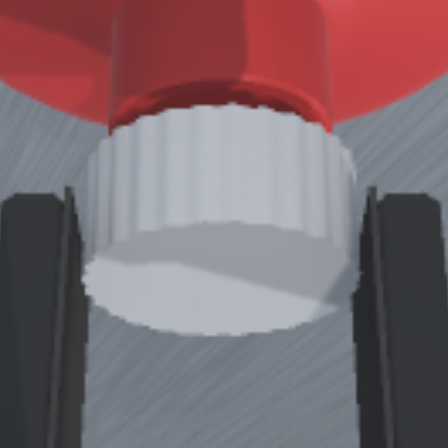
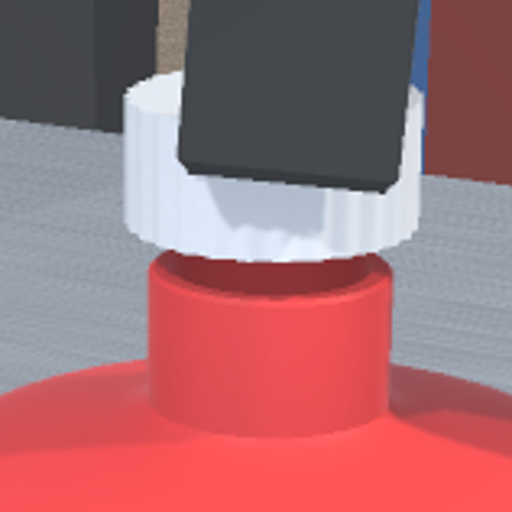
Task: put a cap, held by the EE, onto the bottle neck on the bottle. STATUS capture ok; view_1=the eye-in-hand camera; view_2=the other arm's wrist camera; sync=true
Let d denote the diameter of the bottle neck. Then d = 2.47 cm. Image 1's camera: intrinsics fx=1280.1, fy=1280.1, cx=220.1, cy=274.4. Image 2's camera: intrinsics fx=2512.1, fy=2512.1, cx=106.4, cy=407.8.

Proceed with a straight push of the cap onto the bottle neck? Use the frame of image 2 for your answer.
Yes. It's lined up and straight, so guide it straight on.
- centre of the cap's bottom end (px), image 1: (220, 175)
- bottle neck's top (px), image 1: (220, 139)
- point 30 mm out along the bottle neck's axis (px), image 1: (222, 397)
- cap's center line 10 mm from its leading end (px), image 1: (221, 259)
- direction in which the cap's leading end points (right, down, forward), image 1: [-0.01, -0.91, 0.41]
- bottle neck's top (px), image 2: (270, 266)
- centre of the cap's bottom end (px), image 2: (271, 221)
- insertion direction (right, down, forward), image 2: [0.00, 0.94, 0.33]
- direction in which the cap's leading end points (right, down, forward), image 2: [0.01, 0.94, 0.33]
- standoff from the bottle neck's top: 4.6 mm
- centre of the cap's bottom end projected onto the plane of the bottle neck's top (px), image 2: (270, 265)
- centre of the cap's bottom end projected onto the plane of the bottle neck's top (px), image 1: (220, 139)

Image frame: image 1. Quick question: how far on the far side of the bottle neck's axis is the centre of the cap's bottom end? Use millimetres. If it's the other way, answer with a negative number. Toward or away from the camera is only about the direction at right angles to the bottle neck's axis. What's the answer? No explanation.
0.0
